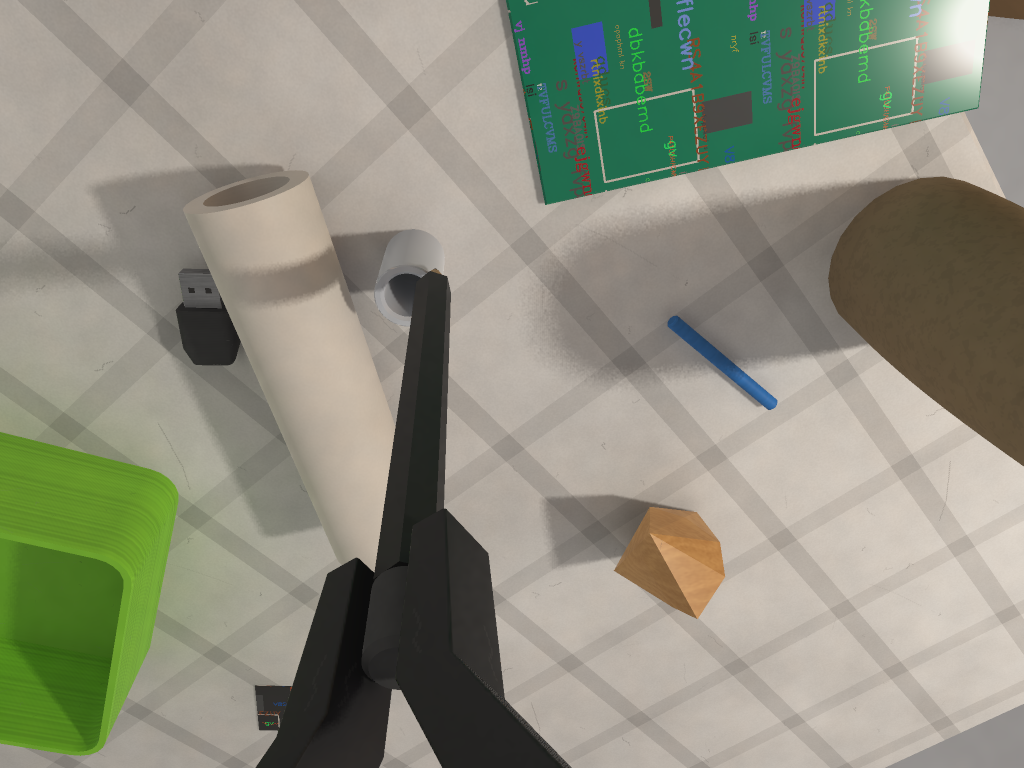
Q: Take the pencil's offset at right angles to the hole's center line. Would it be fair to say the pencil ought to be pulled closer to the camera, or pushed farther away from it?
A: pushed
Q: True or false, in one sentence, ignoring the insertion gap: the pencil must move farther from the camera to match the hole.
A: True, it must move farther from the camera.
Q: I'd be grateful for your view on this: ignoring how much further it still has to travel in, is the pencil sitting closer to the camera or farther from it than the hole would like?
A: closer
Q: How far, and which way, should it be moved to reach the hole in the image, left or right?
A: 6.6 mm left
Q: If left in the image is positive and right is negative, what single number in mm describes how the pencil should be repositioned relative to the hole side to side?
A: +6.6 mm
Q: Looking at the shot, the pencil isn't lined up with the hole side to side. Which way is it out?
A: Right
